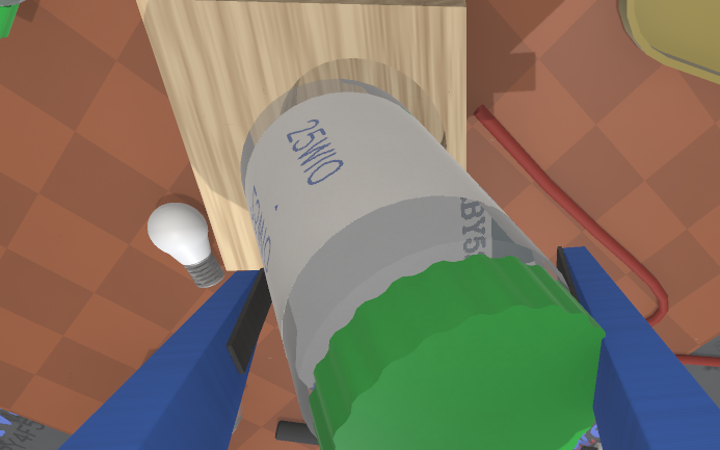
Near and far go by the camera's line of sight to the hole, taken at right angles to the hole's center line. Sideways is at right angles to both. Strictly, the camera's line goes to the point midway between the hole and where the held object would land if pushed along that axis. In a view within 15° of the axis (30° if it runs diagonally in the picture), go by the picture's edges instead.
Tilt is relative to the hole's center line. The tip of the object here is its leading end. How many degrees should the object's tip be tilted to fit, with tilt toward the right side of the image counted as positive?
20°
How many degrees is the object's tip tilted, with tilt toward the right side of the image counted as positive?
-20°
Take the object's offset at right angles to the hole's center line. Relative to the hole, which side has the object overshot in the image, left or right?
Left
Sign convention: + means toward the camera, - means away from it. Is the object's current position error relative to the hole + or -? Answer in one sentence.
The error is +.
